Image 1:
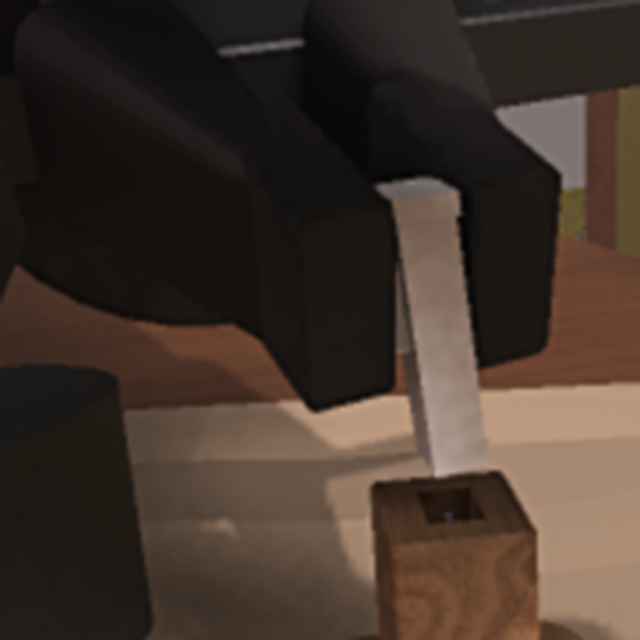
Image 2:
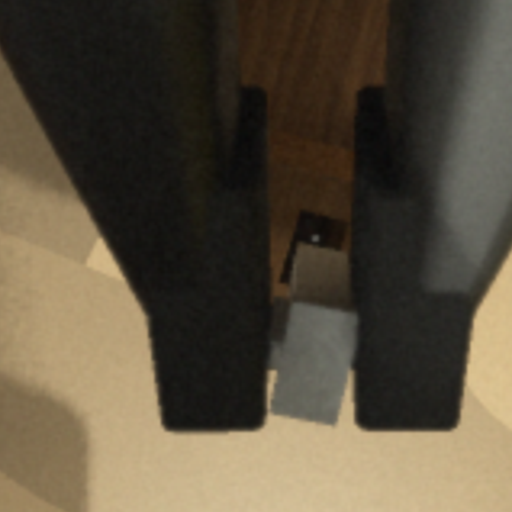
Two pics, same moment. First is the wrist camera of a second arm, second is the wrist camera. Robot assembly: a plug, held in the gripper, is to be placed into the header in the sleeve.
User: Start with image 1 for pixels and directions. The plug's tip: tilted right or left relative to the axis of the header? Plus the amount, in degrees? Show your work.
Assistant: Tip at (452, 460)
20 mm back along its center line: (421, 246)
If it were straight, that would be at (443, 244)
The difference has a component of 22.5 px left
At about 11.58 px/mm, that's 22.5 / 11.58 = 1.9 mm
Its rear end leans asin(1.9 / 20) = 5° that way, so its tip points right
So: Right, 5°
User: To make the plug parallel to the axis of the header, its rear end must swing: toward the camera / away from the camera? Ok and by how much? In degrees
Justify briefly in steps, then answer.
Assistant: If it were straight, the plug would be seen about 70° from end-on
It's seen about 69° from end-on
Its rear end leans 70 - 69 = 1° toward the camera, so its tip points away from the camera
So: Away, 1°
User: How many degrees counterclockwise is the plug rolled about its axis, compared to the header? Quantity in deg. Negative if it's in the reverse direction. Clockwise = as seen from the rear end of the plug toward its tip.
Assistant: 5
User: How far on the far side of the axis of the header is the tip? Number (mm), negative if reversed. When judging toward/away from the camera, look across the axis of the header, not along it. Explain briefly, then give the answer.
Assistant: Image 1: tip at (452, 460), header at (449, 505)
Image 2: tip at (314, 284), header at (313, 252)
Let g be the gap along the axis, d the offset away from image 1's camera, and s the offset to the right in image 1
s ≈ 0.4 mm
In image 1 it looks 4.2 mm out along the axis: 0.92 g + 0.38 d = 4.2
In image 2 it looks 3.1 mm out along the axis: 0.27 g - 0.68 d + 0.68 s = 3.1
Solving: g = 5.4 mm, d = -2.0 mm
So: -2.0
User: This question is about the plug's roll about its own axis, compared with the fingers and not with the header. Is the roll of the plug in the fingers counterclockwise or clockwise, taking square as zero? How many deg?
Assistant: Clockwise, 12°
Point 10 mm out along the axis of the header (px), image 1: (445, 406)
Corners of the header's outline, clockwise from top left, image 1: (415, 491), (469, 486), (485, 519), (427, 524)
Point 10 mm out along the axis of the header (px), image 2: (323, 278)
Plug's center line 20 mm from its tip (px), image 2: (314, 345)
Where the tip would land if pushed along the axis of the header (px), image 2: (309, 270)
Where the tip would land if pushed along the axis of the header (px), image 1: (454, 512)
